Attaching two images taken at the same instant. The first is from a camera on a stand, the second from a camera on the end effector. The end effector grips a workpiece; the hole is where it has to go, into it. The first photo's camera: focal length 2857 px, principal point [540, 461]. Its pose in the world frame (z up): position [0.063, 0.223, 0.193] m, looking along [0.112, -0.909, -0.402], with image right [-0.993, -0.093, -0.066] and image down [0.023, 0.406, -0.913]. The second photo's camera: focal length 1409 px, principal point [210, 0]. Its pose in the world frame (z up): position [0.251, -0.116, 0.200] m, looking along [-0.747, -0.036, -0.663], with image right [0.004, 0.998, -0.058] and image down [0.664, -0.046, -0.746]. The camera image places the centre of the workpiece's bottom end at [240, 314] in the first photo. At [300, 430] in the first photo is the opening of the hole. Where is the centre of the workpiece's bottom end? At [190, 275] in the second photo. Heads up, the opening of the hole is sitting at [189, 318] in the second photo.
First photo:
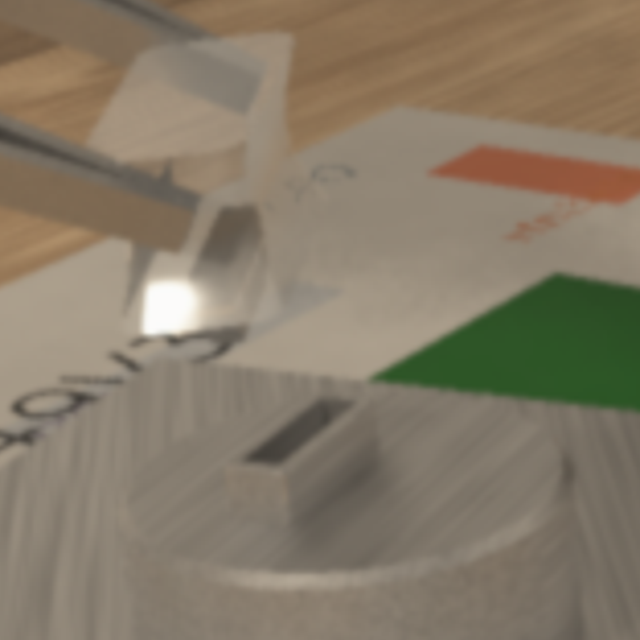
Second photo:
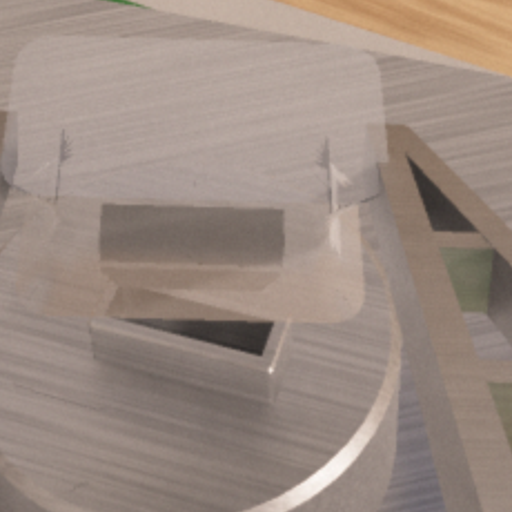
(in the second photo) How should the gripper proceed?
Swing the workpiece's back end 5 deg left and 5 deg away from the camera, pivoting on its bottom. Turn it 18 deg clockwise, as seen from its back end. Shift the workpiece 0.8 mm left and 6.2 mm away from the camera. Then slide it straight in.

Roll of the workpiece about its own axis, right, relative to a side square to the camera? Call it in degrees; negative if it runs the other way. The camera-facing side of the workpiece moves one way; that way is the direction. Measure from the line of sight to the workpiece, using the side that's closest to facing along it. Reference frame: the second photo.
+1
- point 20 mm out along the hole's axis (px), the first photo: [285, 291]
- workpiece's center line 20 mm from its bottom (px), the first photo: [208, 176]
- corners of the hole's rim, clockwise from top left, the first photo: [241, 460], [321, 397], [358, 401], [279, 465]
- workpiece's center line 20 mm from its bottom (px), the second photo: [194, 178]
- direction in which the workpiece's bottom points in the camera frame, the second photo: [-0.03, 0.69, 0.73]
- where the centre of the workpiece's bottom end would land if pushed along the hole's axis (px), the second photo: [199, 357]
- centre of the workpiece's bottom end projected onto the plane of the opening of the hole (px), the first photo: [254, 435]

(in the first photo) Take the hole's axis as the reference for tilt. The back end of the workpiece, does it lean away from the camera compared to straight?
No

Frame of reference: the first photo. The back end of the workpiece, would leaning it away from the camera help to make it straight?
Yes
